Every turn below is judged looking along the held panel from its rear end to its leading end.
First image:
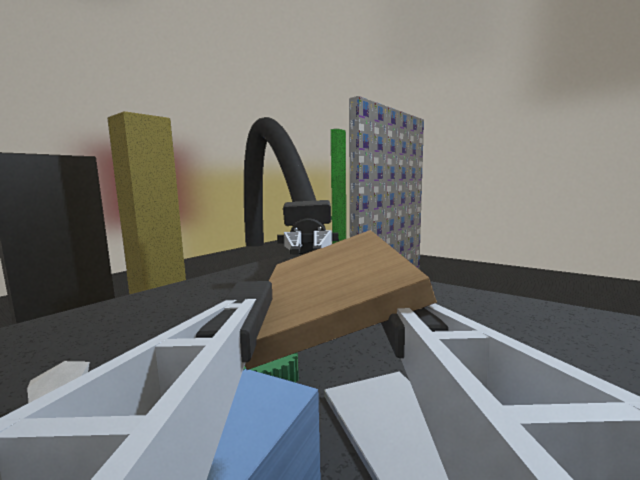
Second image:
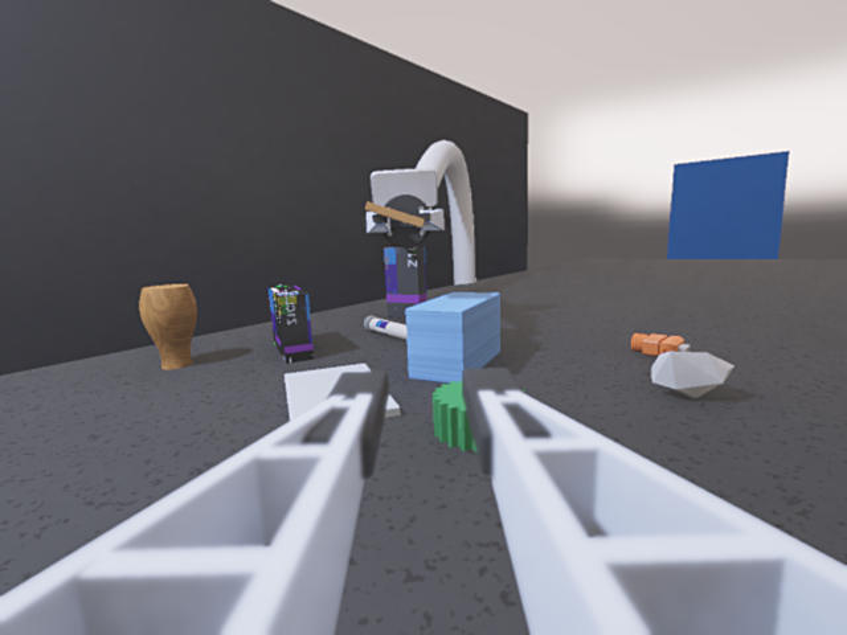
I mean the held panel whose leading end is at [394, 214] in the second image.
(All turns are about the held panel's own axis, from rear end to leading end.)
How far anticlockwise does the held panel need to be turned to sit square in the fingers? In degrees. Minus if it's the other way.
-19.0
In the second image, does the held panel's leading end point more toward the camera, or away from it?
toward
